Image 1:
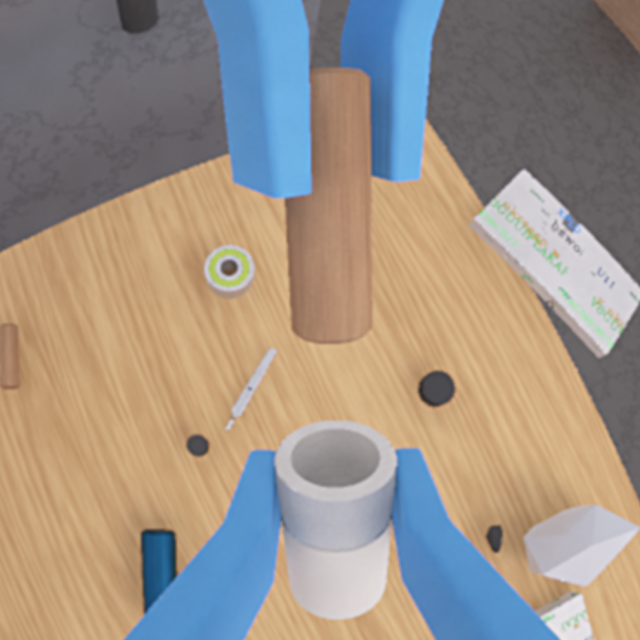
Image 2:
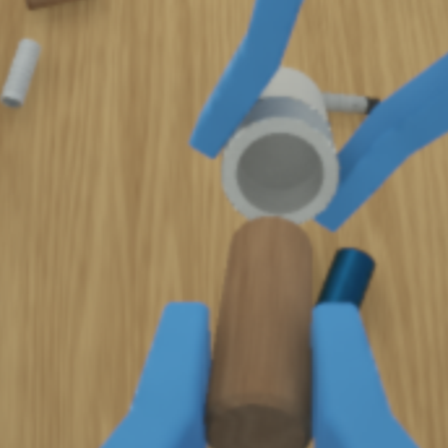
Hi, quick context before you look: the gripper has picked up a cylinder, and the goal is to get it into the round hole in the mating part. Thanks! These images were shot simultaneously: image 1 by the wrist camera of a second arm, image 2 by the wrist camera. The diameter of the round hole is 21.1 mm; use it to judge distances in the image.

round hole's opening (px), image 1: [335, 456]
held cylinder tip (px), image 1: [332, 331]
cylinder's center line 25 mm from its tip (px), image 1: [328, 212]
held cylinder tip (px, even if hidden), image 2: [271, 248]
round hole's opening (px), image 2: [280, 174]
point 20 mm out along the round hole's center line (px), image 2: [281, 208]
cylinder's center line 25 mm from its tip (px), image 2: [265, 324]
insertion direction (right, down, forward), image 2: [-0.04, -0.33, 0.94]
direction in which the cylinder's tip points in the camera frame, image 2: [0.01, -0.43, 0.90]
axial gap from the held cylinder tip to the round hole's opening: 30 mm
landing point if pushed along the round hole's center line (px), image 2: [270, 190]
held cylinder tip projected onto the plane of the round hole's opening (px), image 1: [333, 443]
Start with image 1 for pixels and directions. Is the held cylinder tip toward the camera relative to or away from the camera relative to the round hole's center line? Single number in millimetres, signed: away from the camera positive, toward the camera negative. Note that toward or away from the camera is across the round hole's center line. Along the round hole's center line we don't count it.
5
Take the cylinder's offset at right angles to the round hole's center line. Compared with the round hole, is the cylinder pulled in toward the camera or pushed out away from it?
Pushed out
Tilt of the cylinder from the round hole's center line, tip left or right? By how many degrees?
right, 1 deg
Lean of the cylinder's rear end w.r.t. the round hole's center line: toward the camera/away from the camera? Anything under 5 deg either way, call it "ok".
away
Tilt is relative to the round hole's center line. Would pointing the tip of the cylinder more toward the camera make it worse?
Yes
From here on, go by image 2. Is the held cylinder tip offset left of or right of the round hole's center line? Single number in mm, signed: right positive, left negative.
-2
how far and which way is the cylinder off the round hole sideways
2 mm left
